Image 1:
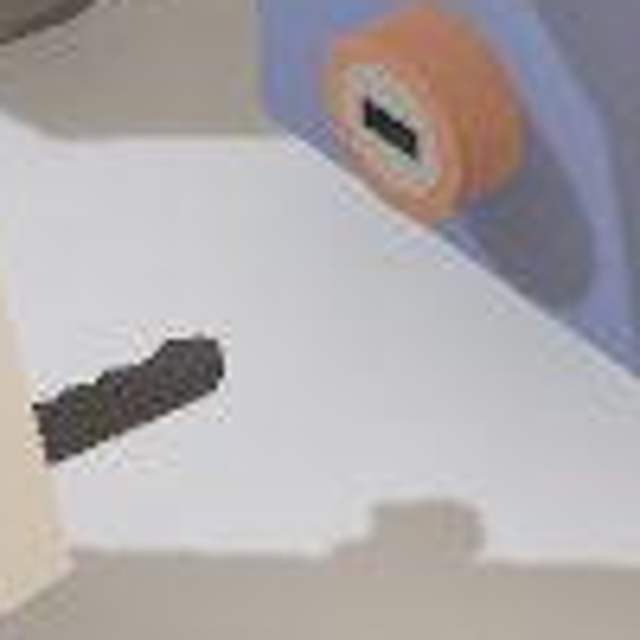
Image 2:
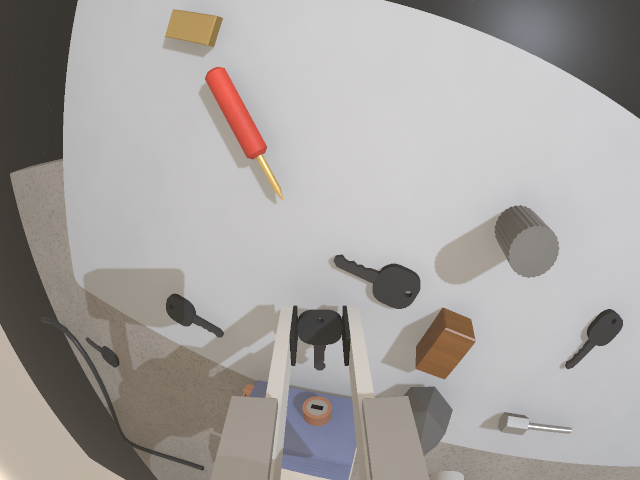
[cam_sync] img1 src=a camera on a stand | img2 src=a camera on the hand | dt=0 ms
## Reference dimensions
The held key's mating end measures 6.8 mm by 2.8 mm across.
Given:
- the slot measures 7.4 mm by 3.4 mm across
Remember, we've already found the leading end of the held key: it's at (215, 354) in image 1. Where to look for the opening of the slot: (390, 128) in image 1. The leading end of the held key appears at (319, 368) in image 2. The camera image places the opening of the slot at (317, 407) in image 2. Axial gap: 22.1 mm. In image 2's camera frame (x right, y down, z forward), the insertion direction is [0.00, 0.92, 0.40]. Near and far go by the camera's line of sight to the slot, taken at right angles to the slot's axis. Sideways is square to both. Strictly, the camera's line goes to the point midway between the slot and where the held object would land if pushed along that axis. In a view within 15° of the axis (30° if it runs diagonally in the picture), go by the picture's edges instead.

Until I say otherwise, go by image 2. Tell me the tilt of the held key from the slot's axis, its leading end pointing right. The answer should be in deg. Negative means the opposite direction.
0
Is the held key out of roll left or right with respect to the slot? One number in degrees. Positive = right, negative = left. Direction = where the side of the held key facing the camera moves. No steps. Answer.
14
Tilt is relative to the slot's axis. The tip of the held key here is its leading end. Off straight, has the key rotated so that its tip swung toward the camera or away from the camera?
Away from the camera
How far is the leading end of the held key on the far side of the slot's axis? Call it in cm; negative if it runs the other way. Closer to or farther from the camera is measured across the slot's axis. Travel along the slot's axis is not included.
1.21
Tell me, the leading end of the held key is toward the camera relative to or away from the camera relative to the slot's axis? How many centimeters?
away, 1.21 cm
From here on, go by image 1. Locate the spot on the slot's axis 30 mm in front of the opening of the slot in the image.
(130, 278)
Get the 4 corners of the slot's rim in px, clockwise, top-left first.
(361, 93), (418, 133), (418, 163), (361, 124)
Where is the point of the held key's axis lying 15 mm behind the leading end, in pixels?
(78, 415)
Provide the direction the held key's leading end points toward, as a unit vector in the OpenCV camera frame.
[0.79, -0.22, 0.57]
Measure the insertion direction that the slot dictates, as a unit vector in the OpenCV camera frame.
[0.77, -0.34, 0.54]
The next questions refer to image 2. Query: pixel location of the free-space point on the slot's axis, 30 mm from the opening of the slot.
(316, 374)
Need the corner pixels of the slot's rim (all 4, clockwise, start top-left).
(311, 404), (323, 406), (322, 410), (310, 408)
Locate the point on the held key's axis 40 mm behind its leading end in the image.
(320, 321)
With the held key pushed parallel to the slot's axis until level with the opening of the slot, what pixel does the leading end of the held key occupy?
(319, 392)
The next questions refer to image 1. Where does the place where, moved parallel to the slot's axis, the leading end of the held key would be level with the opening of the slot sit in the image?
(401, 242)
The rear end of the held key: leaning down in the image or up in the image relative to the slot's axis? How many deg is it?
up, 6°
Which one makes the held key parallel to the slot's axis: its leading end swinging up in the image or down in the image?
up
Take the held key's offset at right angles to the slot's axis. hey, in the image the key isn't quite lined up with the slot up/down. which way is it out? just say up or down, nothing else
down
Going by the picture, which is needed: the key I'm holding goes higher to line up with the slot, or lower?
higher
